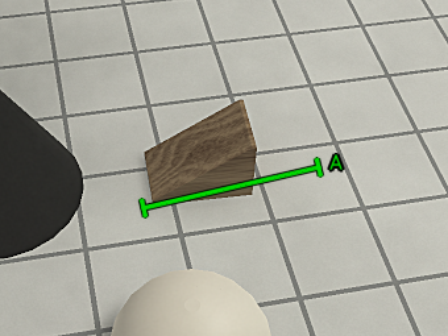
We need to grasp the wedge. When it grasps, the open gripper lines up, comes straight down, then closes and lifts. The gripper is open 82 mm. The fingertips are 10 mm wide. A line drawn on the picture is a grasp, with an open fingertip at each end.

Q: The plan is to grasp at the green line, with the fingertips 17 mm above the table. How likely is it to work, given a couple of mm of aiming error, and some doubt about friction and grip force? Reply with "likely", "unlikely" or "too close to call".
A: unlikely
